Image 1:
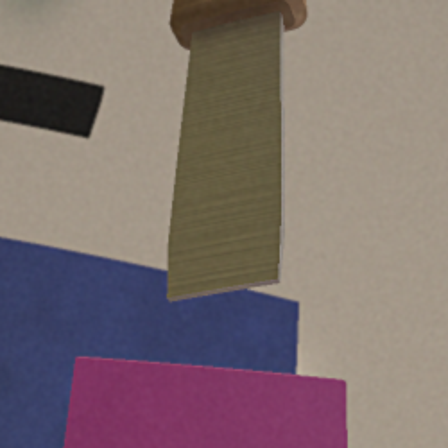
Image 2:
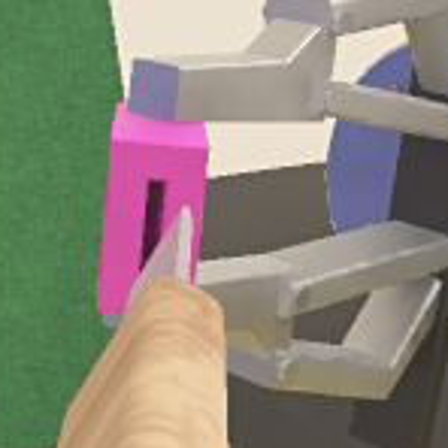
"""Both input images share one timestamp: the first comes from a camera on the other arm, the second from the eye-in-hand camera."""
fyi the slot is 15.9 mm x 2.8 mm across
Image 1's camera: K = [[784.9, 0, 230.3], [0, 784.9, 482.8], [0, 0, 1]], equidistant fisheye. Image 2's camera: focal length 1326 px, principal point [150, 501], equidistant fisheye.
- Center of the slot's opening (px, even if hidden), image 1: [206, 396]
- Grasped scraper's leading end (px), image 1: [222, 290]
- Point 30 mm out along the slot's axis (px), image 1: [218, 192]
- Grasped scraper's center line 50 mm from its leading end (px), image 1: [236, 40]
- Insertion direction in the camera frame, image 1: [-0.04, 0.94, -0.33]
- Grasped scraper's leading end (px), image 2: [161, 245]
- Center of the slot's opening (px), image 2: [152, 230]
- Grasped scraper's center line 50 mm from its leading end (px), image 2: [146, 353]
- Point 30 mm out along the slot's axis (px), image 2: [151, 282]
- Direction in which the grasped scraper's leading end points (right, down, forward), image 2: [0.04, -0.42, 0.90]
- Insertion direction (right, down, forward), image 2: [0.00, -0.43, 0.90]
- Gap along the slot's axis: 13.6 mm
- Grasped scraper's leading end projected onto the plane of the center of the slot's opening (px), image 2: [161, 224]
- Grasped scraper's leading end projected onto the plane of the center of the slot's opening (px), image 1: [217, 392]
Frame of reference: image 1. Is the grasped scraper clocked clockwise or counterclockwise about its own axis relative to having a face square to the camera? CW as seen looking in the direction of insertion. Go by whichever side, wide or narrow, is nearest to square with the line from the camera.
Clockwise
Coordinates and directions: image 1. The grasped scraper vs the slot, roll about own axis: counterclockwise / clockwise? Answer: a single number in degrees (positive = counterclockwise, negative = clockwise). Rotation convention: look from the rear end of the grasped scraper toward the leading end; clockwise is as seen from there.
-26
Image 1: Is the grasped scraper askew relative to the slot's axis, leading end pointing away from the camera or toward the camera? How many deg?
Toward, 2°
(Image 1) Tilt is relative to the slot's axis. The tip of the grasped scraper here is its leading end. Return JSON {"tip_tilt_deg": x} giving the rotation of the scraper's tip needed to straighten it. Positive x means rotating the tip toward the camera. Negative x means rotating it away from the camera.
{"tip_tilt_deg": -2}
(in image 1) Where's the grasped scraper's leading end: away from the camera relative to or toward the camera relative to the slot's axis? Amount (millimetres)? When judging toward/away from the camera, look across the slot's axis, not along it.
Toward, 1.3 mm
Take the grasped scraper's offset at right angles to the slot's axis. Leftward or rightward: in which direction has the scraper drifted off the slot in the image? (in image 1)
Rightward
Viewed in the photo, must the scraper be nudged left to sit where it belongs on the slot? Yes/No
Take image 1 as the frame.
Yes
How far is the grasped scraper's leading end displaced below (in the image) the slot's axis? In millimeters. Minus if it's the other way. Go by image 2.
-1.0
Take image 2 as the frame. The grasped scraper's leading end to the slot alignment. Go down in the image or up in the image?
Down
